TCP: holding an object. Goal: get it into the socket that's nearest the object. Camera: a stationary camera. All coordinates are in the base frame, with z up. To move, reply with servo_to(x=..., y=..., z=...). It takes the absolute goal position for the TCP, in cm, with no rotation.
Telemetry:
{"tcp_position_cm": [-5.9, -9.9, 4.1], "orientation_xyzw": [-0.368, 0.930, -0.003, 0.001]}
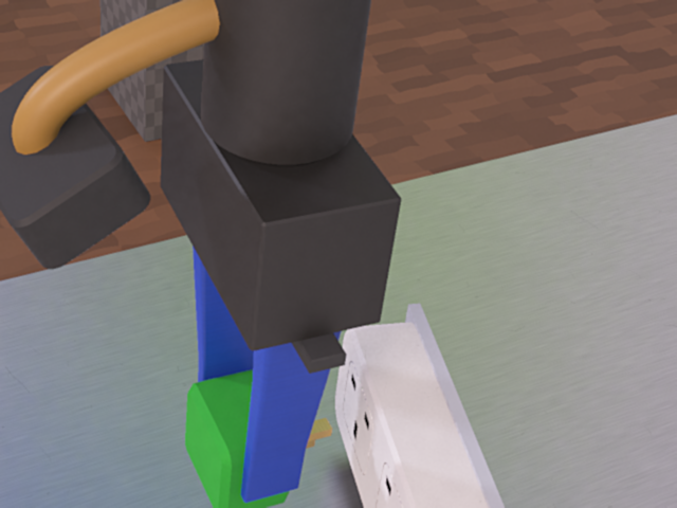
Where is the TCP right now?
[-5.9, -9.9, 4.1]
